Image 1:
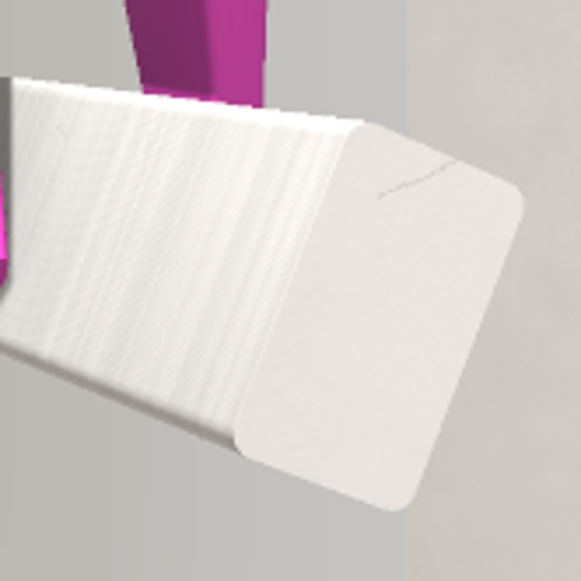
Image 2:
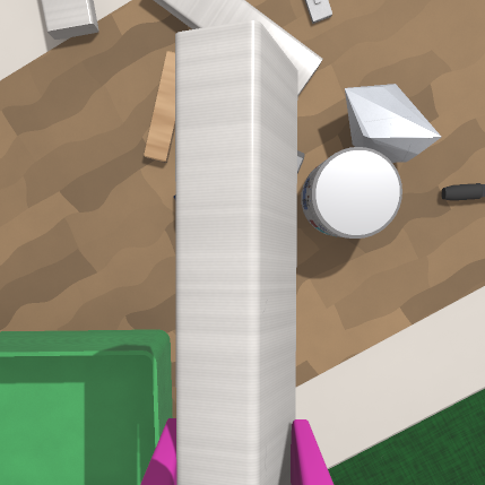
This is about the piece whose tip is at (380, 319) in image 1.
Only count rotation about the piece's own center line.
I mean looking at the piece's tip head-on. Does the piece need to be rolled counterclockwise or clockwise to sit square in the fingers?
Counterclockwise
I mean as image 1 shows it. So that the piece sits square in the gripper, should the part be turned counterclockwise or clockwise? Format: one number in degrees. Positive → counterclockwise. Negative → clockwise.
20
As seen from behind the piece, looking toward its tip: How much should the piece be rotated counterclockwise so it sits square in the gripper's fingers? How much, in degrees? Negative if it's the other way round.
-20
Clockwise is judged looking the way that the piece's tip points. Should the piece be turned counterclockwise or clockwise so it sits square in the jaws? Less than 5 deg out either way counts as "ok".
Clockwise
